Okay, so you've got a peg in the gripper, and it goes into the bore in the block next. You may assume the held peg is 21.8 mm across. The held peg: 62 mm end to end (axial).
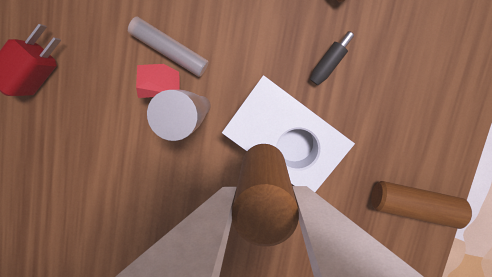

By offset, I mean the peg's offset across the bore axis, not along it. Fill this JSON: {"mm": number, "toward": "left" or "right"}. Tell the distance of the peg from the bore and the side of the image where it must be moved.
{"mm": 21.0, "toward": "right"}
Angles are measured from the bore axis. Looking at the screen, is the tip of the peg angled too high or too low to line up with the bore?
Too high
